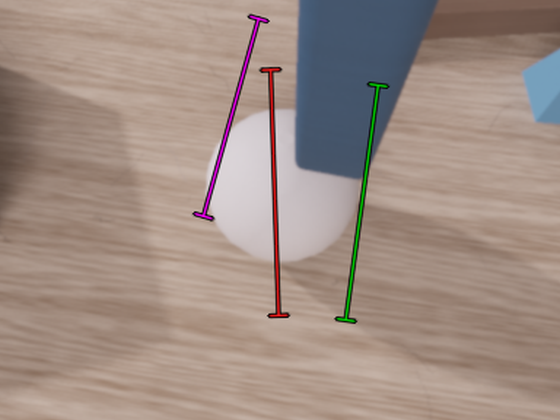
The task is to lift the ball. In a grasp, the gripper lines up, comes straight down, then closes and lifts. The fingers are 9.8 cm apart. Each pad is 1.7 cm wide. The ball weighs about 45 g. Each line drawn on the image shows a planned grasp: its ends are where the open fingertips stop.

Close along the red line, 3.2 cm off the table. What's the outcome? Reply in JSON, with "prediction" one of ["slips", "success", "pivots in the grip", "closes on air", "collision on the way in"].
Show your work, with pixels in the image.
Open fingertips: (270, 69) and (278, 315)
Way in: clear.
The fingers overlap it by 2.0 cm from their tips.
Width at the pads: 4.9 cm
Once gripped, the pads press on it about 10° from head-on.
Weight: about 45 g
Center of mass: (282, 185), 0.3 cm horizontally from the middle of where it's gripped
The pads can hold that.
Answer: {"prediction": "success"}
